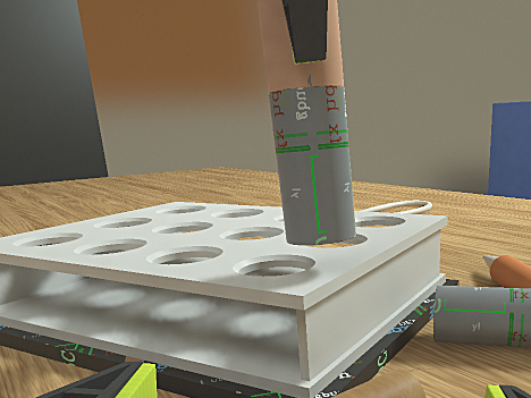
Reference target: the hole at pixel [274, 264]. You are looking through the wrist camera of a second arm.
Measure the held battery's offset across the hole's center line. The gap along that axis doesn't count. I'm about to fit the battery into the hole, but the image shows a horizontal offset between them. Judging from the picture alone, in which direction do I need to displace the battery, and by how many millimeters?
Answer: Left, 15.0 mm.

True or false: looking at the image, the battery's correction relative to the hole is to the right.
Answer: False

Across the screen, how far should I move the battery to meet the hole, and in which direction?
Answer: 15.0 mm to the left

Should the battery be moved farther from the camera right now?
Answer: Yes

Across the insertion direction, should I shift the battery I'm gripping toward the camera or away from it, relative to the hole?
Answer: I should shift it away from the camera.

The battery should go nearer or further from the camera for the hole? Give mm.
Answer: Further, 8.6 mm.

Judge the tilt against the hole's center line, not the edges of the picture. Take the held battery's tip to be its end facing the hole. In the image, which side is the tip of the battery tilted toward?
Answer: Right

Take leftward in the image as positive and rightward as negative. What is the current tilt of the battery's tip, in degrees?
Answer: -2.7°

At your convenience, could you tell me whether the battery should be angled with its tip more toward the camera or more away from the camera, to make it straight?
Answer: Away
